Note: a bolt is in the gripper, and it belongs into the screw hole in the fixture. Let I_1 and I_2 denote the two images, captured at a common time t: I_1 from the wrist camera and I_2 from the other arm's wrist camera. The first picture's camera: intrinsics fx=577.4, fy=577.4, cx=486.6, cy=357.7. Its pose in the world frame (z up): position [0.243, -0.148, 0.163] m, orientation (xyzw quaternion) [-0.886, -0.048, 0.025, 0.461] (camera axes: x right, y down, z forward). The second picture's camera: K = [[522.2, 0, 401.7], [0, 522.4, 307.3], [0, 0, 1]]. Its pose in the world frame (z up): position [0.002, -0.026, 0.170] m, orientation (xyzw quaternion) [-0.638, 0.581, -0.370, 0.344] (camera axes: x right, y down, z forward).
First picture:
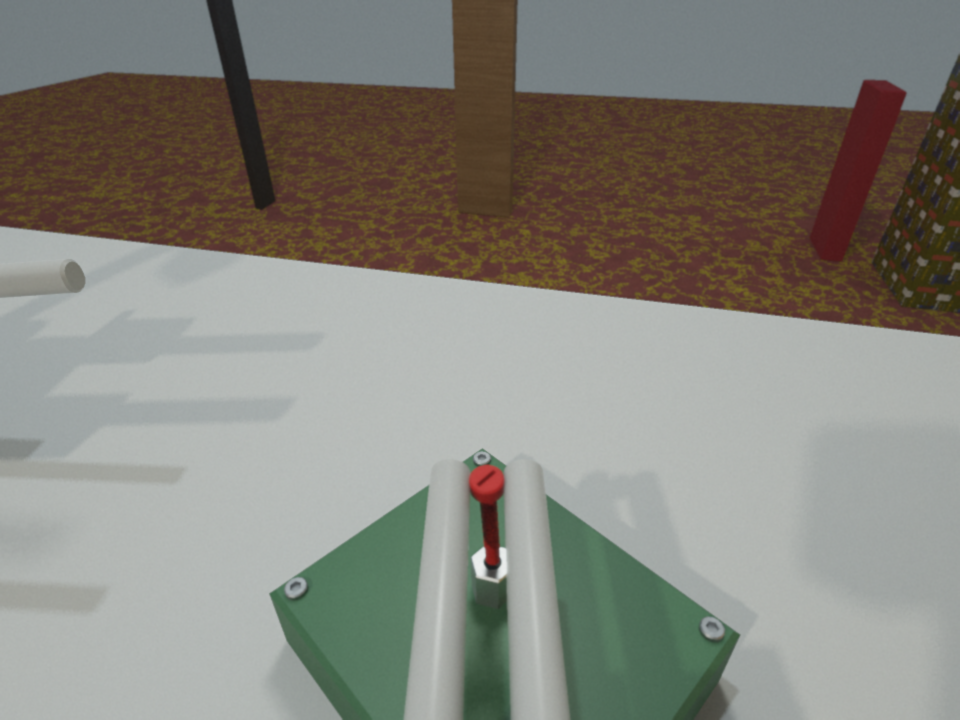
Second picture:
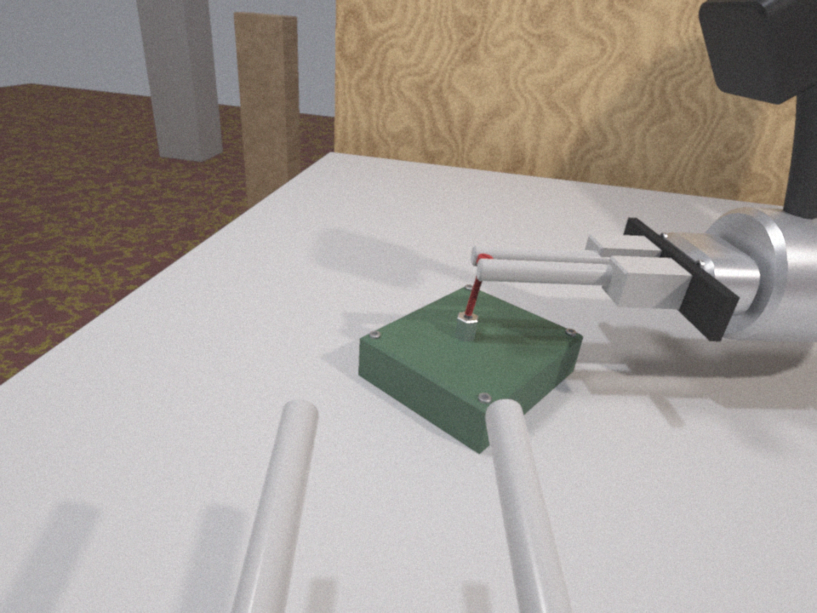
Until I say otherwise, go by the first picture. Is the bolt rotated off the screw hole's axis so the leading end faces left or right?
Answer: right

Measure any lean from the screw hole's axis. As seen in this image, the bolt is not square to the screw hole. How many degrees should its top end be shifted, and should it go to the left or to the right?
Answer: 3 degrees, to the right

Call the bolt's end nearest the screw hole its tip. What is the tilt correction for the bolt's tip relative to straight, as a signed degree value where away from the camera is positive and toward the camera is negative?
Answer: -7°
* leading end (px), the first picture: [492, 558]
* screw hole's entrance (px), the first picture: [492, 561]
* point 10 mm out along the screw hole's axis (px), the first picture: [492, 536]
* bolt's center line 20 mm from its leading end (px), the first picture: [489, 513]
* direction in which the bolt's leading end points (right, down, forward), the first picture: [0.05, 0.75, 0.66]
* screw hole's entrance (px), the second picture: [467, 316]
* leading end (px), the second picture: [468, 314]
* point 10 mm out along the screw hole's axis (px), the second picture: [470, 299]
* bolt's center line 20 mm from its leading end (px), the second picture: [478, 280]
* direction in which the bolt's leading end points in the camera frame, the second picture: [-0.19, 0.83, 0.52]
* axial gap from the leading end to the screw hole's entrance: 1.5 mm
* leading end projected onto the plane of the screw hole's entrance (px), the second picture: [467, 316]
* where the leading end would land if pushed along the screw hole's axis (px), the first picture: [492, 561]
